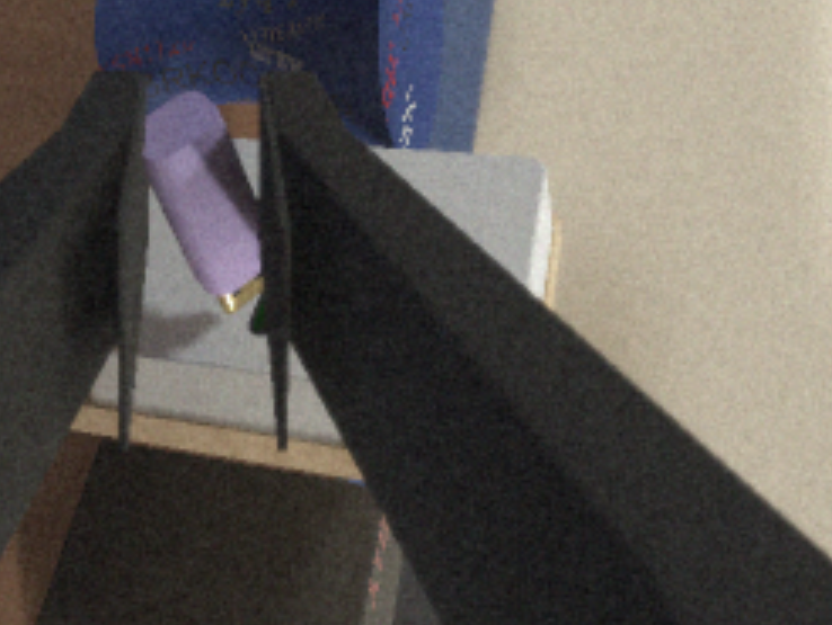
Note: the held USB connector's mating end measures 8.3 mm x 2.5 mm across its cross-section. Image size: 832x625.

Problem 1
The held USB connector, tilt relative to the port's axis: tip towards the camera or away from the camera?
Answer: away

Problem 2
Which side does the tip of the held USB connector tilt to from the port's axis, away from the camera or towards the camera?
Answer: away

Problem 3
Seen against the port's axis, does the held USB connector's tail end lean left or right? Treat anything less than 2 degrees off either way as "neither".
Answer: left

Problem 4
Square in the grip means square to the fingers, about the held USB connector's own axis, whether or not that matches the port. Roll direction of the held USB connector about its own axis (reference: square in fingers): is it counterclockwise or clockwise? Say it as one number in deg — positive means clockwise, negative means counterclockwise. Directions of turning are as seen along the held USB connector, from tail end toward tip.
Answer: -33

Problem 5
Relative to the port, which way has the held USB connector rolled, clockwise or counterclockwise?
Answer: clockwise

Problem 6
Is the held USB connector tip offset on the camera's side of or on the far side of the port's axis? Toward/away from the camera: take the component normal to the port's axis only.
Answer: camera's side

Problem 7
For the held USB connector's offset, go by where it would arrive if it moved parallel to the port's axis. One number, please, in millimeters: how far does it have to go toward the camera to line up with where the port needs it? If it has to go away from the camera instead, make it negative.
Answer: -3.7 mm
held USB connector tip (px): (248, 293)
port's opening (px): (269, 308)
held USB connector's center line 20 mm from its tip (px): (206, 197)
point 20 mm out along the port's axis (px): (242, 197)

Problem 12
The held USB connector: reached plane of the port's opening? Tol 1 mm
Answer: no
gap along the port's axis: 7.1 mm
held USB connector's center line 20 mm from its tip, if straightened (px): (219, 177)
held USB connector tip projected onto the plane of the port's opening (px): (258, 331)
